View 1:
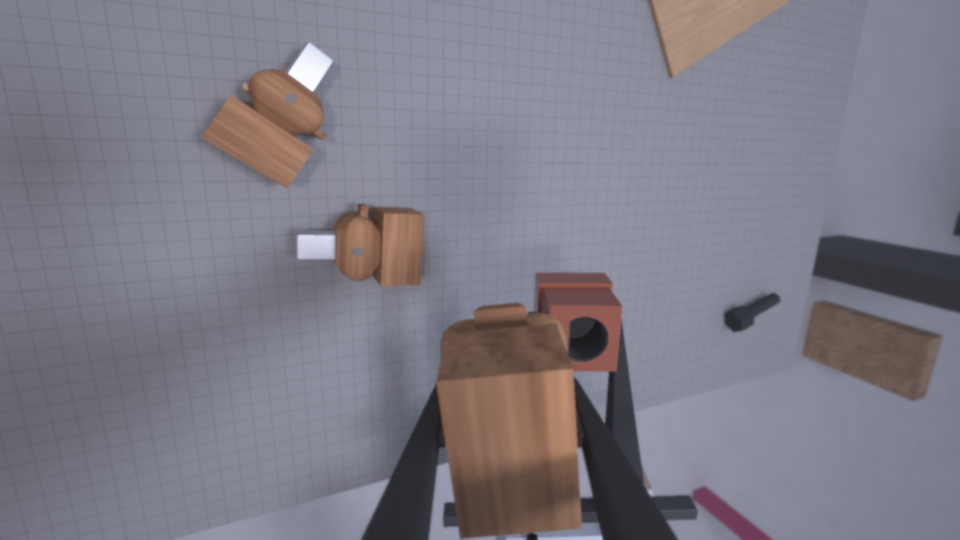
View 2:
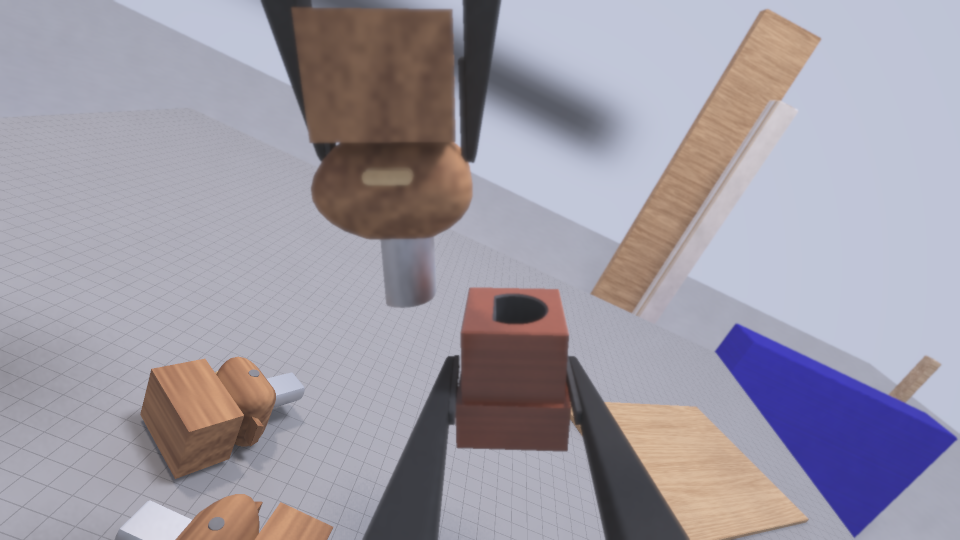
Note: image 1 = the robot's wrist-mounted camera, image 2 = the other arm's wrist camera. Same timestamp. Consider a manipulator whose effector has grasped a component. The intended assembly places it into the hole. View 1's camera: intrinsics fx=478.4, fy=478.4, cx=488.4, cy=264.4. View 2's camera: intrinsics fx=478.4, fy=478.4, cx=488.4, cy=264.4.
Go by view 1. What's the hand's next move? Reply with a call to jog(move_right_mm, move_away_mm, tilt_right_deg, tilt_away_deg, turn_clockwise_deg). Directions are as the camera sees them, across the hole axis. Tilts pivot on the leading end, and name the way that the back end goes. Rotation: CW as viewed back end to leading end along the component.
jog(25.6, 11.0, 0, 0, 6)
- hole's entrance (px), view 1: (583, 339)
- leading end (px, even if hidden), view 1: (502, 331)
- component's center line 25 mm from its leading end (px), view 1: (505, 368)
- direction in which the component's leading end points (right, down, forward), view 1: [-0.01, -0.29, 0.96]
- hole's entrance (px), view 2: (514, 308)
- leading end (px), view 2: (406, 294)
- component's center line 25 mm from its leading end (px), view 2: (400, 199)
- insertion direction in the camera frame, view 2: [0.00, 0.93, 0.37]
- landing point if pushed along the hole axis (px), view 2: (406, 299)
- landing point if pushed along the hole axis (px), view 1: (502, 329)

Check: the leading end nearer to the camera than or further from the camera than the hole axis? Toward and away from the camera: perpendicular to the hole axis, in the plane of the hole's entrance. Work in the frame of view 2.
further

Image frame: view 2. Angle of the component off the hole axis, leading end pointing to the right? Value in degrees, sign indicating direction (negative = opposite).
0.0

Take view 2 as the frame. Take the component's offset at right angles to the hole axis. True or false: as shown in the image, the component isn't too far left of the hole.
False

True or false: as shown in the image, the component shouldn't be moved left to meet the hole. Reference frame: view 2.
True
